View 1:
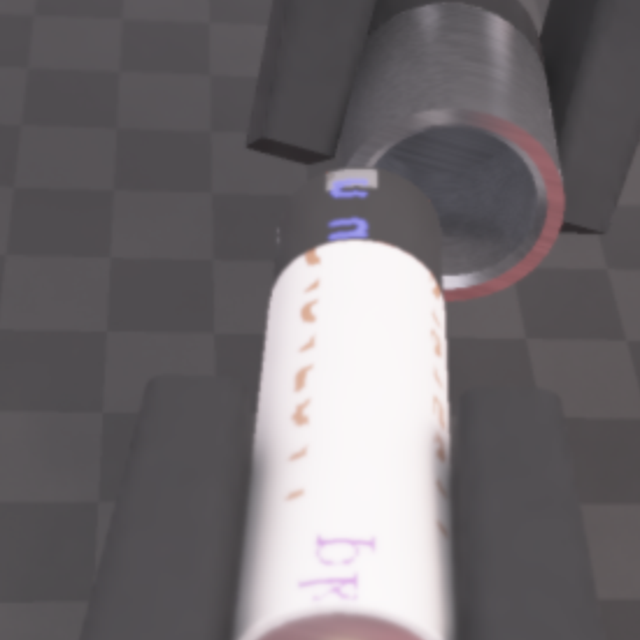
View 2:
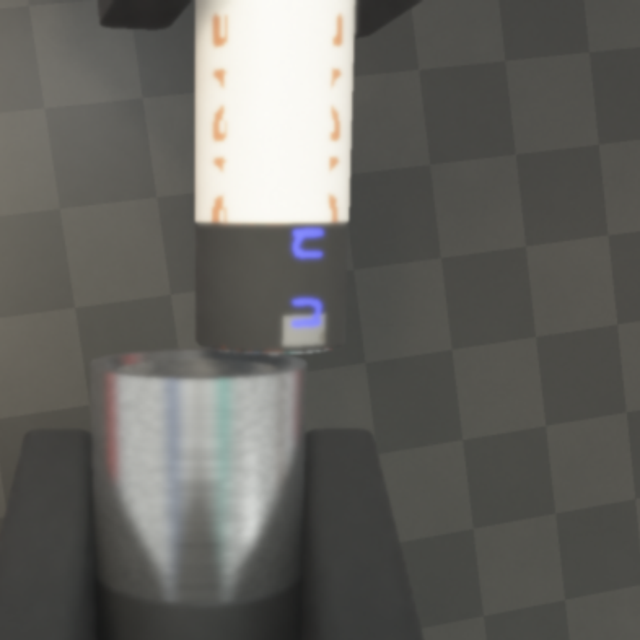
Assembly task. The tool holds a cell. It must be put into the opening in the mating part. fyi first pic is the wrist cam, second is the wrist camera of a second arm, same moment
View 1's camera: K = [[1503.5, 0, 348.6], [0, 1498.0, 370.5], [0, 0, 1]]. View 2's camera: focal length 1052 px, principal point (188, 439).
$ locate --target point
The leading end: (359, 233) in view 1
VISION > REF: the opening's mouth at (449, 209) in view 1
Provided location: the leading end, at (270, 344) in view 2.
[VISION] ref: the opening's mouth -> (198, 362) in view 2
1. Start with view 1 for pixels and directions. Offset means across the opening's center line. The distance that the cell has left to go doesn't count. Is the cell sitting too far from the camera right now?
Yes
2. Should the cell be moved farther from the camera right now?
No
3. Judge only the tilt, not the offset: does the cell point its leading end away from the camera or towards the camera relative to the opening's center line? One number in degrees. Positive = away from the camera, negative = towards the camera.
0.0
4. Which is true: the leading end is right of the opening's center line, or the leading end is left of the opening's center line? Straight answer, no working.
left
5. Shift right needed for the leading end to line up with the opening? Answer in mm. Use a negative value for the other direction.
+8
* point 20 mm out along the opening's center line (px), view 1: (455, 350)
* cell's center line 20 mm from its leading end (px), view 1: (354, 377)
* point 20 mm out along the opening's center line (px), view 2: (197, 138)
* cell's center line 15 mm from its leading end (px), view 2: (272, 184)
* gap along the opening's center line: 1 mm
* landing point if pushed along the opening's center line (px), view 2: (269, 356)
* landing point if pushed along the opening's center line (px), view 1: (360, 226)
